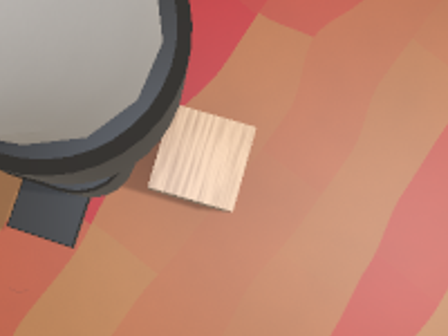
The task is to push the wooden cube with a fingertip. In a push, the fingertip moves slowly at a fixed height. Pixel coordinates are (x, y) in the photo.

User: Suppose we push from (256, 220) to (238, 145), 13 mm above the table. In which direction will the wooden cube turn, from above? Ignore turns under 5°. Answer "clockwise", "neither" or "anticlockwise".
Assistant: anticlockwise
